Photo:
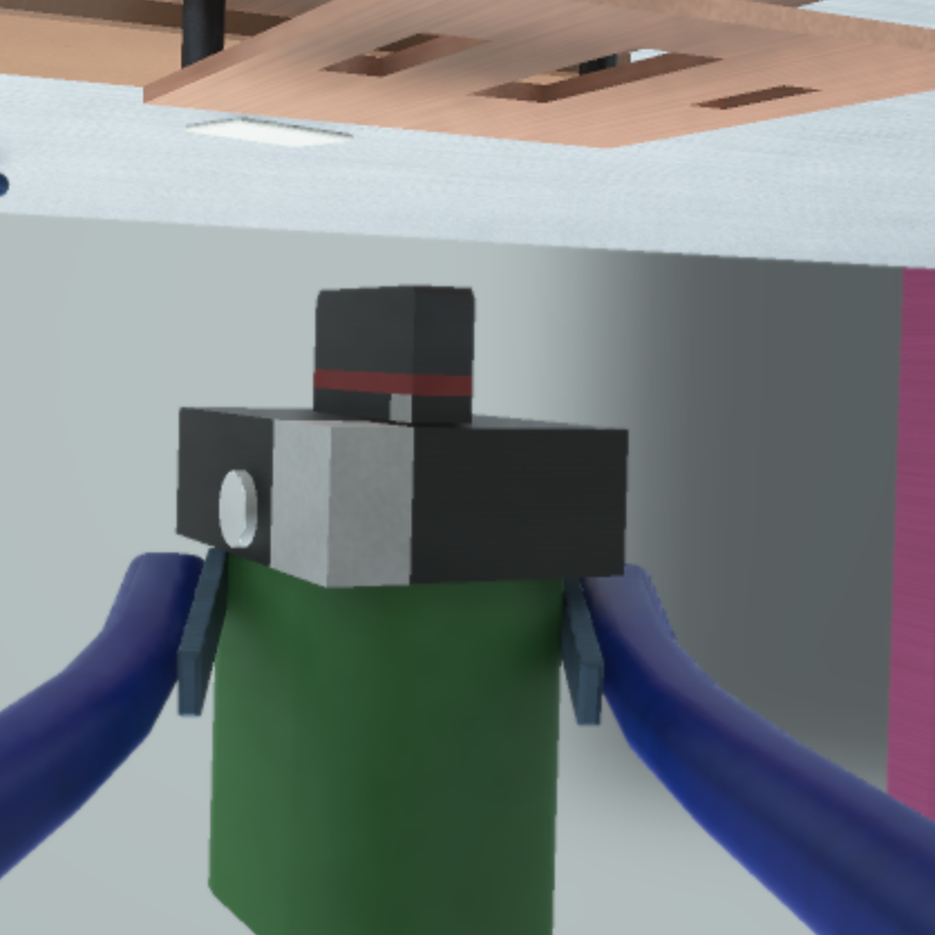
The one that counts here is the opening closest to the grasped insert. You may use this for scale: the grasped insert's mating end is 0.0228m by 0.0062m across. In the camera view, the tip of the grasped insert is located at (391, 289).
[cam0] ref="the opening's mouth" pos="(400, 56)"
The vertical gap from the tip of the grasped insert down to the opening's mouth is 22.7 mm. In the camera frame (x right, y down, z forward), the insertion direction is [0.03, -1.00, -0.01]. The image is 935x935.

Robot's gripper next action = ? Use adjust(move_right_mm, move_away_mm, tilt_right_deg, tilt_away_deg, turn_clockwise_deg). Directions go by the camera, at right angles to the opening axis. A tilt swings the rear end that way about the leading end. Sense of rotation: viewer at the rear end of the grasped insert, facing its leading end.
adjust(0.1, -0.2, 0, 0, 0)
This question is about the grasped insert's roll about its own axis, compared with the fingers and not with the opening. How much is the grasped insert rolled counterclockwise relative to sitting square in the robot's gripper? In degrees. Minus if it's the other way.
-25
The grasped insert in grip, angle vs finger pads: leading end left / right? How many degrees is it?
0°
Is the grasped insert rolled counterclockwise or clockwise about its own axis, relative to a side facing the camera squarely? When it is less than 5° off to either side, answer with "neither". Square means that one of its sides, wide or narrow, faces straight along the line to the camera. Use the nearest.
Clockwise
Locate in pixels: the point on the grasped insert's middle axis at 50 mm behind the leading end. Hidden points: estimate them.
(376, 799)
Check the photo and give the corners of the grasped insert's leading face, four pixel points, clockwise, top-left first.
(320, 290), (413, 284), (471, 287), (372, 292)
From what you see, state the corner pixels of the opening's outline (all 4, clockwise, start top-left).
(317, 70), (422, 31), (492, 40), (381, 77)
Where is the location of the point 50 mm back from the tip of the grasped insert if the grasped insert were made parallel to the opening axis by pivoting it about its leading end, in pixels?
(376, 799)
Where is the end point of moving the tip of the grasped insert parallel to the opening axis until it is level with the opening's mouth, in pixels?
(398, 56)
